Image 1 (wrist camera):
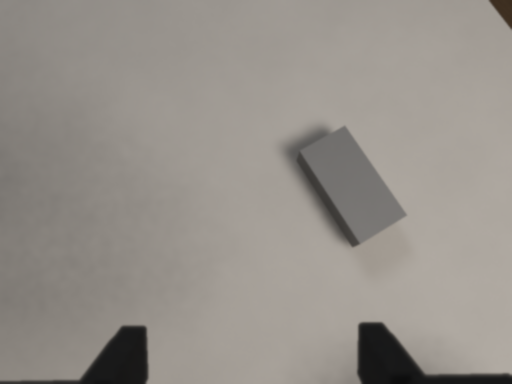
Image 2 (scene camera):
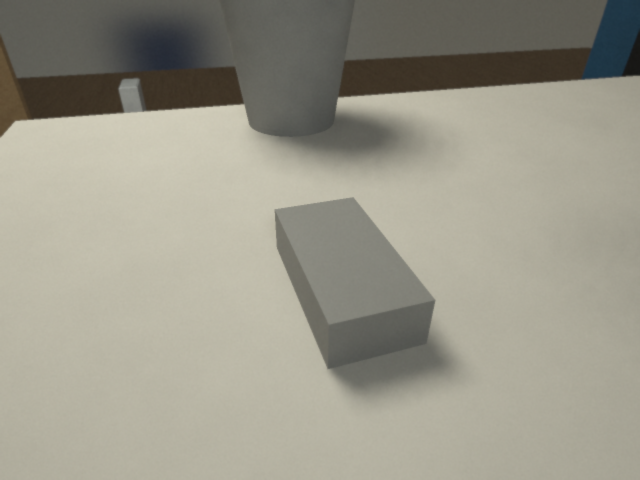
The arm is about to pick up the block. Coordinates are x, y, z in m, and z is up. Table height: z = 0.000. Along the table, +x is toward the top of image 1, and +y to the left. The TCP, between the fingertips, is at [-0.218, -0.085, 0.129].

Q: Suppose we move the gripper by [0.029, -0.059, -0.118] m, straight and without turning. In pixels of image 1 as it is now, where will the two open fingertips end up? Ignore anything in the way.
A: [301, 270] and [400, 269]

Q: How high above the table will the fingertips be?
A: 0.011 m

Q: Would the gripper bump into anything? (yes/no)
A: no

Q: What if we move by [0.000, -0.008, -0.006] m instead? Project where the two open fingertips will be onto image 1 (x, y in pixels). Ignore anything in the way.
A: [181, 349] and [379, 346]

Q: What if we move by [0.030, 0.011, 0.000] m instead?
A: [118, 244] and [314, 242]
